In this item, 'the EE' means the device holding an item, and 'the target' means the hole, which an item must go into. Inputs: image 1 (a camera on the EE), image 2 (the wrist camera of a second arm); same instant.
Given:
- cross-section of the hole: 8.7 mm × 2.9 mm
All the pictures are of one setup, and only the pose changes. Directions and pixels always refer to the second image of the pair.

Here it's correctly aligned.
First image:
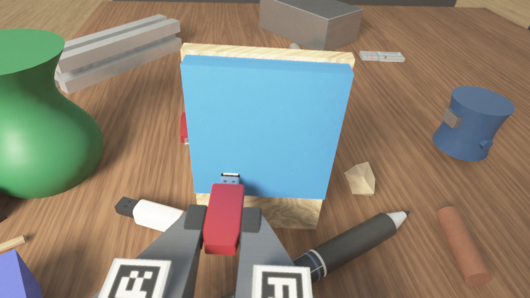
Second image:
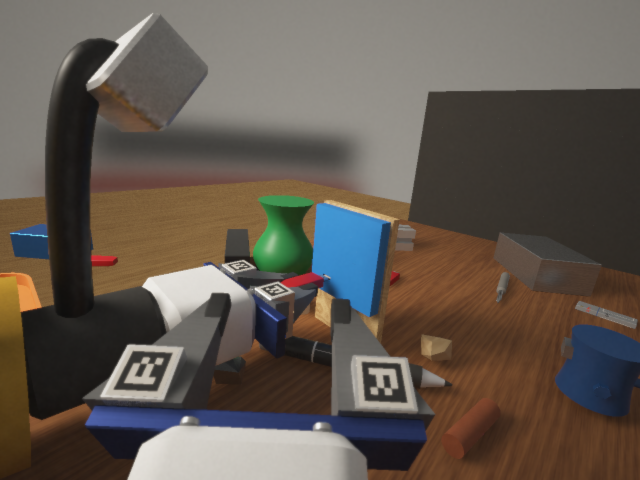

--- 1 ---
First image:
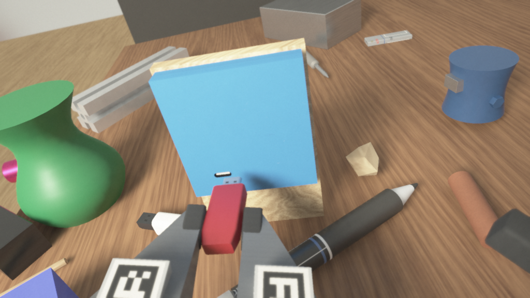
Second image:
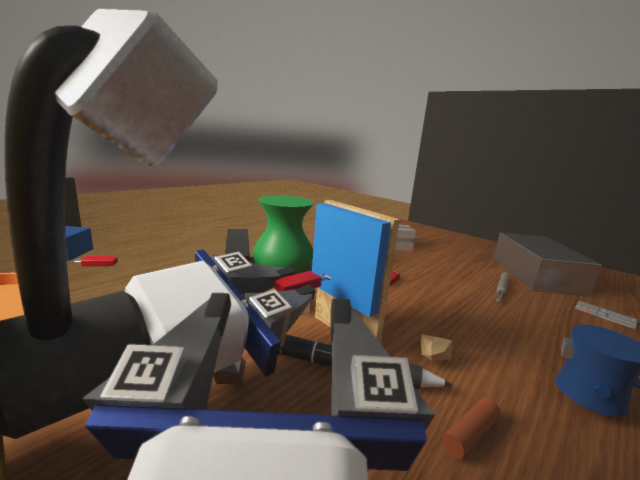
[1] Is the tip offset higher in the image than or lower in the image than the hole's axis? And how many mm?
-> higher, 0.9 mm

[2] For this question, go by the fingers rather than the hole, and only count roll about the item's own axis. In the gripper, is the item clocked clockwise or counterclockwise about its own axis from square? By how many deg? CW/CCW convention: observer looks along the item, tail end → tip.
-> counterclockwise, 13 degrees

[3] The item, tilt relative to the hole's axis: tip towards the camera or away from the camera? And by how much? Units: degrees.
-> towards, 2 degrees

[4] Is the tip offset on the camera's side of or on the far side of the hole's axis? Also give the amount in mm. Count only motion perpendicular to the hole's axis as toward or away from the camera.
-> camera's side, 9.2 mm

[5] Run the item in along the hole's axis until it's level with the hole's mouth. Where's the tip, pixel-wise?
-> [333, 273]

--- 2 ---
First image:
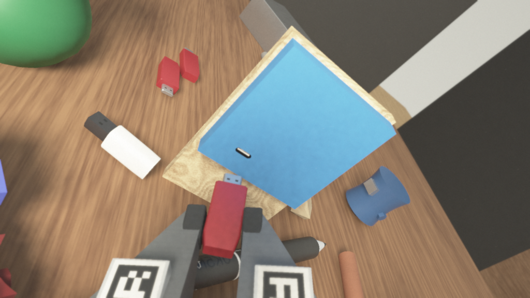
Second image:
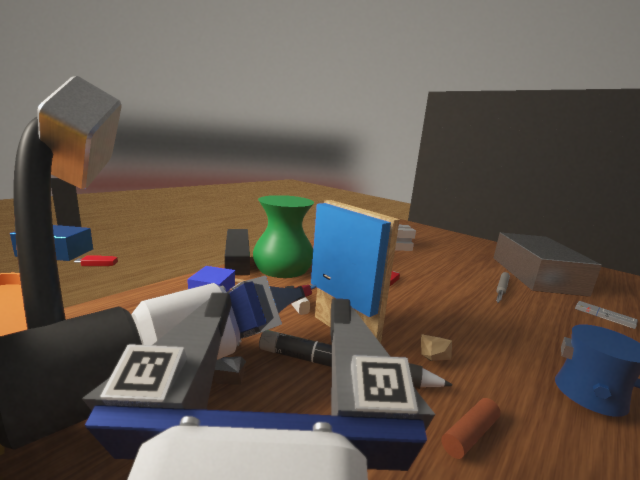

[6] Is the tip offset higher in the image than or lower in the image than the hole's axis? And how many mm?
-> lower, 4.0 mm

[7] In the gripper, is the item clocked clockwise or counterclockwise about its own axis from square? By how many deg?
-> clockwise, 10 degrees

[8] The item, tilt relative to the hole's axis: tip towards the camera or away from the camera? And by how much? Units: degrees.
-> towards, 3 degrees

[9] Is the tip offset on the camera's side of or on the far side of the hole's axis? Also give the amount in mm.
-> far side, 3.4 mm

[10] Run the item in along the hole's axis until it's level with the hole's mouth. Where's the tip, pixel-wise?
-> [325, 282]

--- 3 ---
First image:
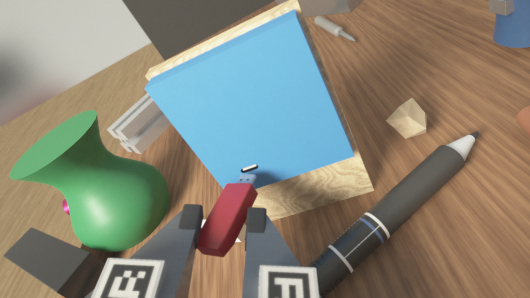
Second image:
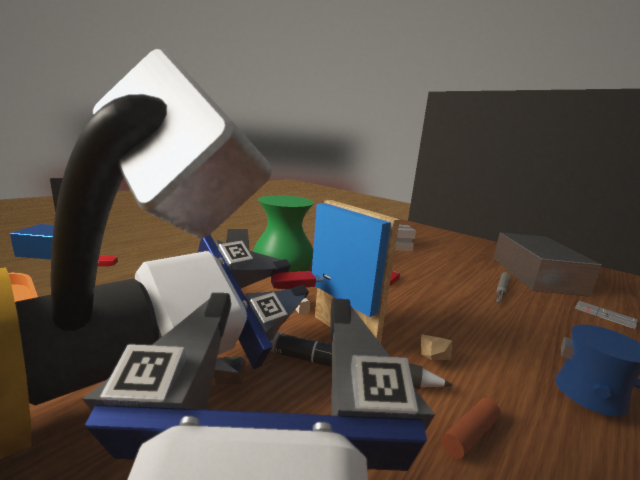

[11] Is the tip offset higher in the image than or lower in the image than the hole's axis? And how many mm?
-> 0.0 mm

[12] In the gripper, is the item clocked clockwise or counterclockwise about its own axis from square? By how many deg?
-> counterclockwise, 30 degrees

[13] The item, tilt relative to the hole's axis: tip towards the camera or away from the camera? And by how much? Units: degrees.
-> towards, 19 degrees

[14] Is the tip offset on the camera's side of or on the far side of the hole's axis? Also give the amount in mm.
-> far side, 0.1 mm

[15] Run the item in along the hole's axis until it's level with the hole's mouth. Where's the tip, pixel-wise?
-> [326, 276]

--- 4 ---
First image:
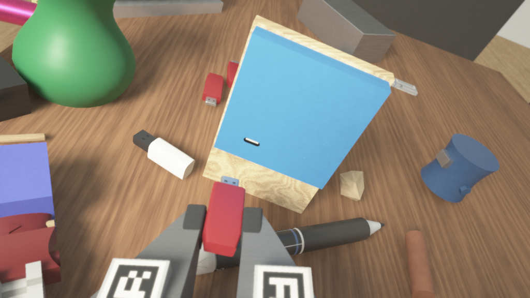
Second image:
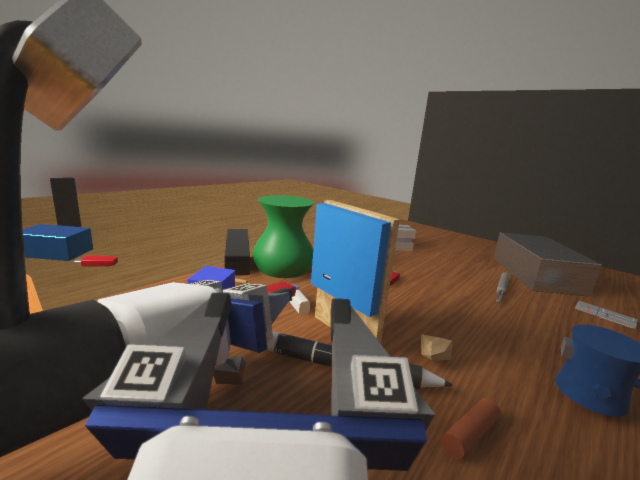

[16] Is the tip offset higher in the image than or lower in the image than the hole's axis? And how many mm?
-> lower, 0.4 mm

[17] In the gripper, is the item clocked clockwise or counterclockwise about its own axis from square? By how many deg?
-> clockwise, 15 degrees

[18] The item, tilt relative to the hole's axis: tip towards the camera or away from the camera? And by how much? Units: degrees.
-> away, 10 degrees

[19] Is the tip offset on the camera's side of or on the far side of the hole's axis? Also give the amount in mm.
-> far side, 4.4 mm

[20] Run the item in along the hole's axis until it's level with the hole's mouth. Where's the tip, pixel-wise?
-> [323, 278]
